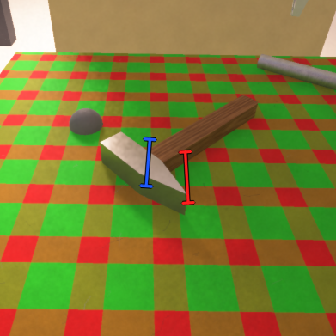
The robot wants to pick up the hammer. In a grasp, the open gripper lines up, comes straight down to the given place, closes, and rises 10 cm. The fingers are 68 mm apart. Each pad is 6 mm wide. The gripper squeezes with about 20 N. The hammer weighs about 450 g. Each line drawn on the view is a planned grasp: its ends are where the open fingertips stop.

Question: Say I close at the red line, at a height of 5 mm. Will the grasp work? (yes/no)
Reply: no
